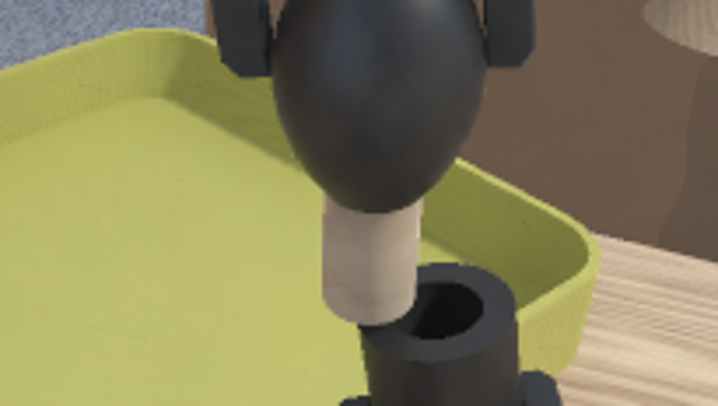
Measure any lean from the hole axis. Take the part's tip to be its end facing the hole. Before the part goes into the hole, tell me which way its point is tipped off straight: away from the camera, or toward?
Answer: Away
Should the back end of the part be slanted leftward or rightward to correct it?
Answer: It should be slanted leftward.
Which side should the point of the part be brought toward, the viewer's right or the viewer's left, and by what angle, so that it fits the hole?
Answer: The viewer's right, 9.0°
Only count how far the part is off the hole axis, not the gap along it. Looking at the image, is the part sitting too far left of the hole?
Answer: Yes
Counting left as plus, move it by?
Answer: -6.4 mm
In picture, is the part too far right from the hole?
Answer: No
